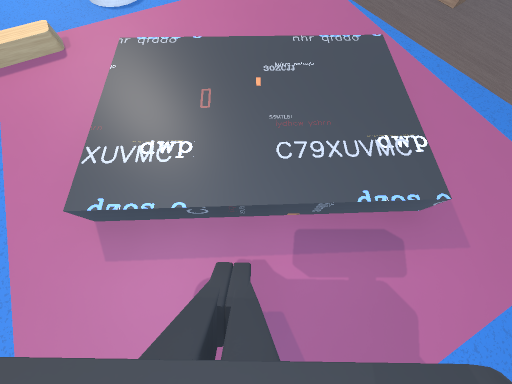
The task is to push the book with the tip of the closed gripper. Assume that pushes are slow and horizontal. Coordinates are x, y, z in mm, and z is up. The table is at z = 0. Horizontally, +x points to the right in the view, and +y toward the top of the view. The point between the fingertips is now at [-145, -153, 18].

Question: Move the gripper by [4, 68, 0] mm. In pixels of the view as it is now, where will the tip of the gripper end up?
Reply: [243, 161]

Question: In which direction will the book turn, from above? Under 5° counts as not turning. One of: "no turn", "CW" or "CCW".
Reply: no turn

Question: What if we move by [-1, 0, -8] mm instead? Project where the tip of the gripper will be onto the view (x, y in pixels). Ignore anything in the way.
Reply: [232, 277]

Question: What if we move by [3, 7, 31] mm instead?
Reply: [235, 259]

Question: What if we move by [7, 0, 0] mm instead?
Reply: [247, 278]

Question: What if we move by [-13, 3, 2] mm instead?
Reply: [207, 271]

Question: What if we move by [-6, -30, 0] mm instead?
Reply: [216, 351]

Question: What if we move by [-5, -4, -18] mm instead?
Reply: [227, 284]
